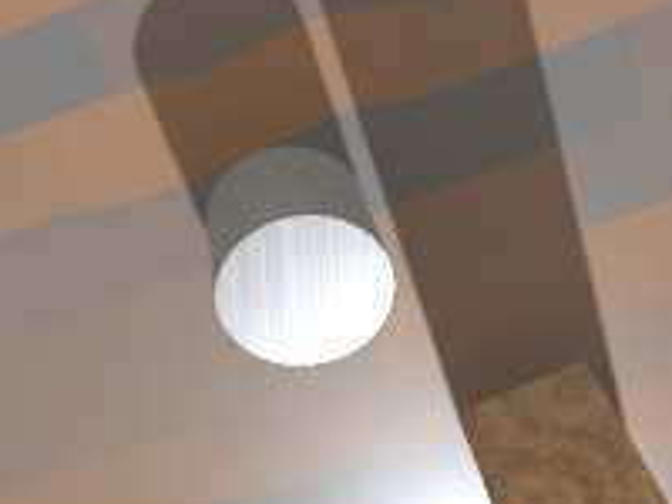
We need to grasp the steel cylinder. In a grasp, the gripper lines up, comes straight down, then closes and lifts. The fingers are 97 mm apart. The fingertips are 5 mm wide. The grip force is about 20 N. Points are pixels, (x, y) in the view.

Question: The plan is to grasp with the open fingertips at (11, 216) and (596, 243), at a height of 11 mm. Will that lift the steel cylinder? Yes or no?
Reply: Yes
